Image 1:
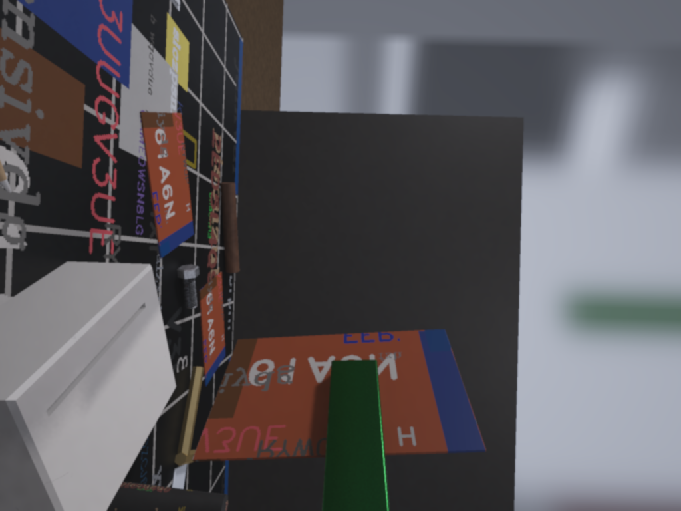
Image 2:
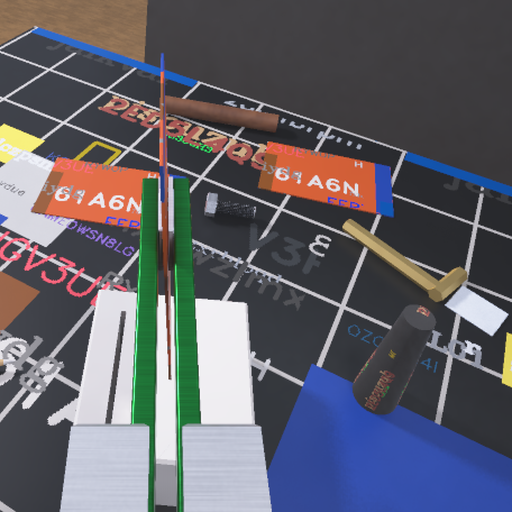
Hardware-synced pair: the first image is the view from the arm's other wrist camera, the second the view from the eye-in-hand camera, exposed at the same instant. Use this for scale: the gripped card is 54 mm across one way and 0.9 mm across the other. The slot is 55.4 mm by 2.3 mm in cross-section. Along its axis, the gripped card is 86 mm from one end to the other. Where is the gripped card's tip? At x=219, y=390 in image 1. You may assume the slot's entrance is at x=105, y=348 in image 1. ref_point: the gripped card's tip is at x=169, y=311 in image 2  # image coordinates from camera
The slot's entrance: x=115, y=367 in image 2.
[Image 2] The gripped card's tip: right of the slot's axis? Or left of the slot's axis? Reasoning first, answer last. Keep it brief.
Tip at x=169, y=311, slot at x=115, y=367
Gap along the axis ≈ 35.8 mm
Pushed straight in, it lands at x=162, y=368
Its miss has a component of 46.6 px right
Scale that way ≈ 2.55 px/mm
Offset = 46.6 / 2.55 = 18.3 mm
=> Right

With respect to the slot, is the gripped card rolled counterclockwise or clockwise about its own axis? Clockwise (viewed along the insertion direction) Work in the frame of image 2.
Counterclockwise

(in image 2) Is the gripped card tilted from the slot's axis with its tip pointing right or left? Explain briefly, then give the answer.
Tip at x=169, y=311
50 mm back along its center line: x=165, y=206
If it were straight, that would be at x=182, y=207
The difference has a component of 17.0 px left
At about 3.36 px/mm, that's 17.0 / 3.36 = 5.1 mm
Its rear end leans asin(5.1 / 50) = 6° that way, so its tip points right
=> Right

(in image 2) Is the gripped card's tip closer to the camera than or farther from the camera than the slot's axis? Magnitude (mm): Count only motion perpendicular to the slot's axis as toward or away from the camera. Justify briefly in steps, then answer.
Image 2: tip at x=169, y=311, slot at x=115, y=367
Image 1: tip at x=219, y=390, slot at x=105, y=348
Let g be the gap along the axis, d the offset away from image 2's camera, and s the offset to the right in image 2
s ≈ 18.3 mm
In image 2 it looks 19.1 mm out along the axis: 0.54 g + 0.84 d - 0.06 s = 19.1
In image 1 it looks 37.3 mm out along the axis: 0.86 g + 0.39 d + 0.33 s = 37.3
Solving: g = 35.9 mm, d = 1.0 mm
=> Farther, 1.0 mm
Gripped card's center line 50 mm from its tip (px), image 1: x=358, y=384
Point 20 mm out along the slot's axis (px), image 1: x=164, y=350
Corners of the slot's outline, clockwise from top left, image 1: x=144, y=302, x=145, y=307, x=48, y=416, x=46, y=410
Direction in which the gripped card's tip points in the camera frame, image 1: [-1.00, 0.06, 0.05]
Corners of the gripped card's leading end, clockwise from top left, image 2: x=168, y=258, x=170, y=258, x=171, y=376, x=168, y=376
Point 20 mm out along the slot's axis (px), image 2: x=116, y=337
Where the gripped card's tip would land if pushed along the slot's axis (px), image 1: x=120, y=386

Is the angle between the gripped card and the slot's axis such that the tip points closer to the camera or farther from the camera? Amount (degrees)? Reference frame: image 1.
Farther, 4°

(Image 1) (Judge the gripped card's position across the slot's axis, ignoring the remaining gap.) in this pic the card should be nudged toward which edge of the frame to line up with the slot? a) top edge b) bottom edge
a

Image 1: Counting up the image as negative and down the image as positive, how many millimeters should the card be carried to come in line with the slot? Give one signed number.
-12.4 mm
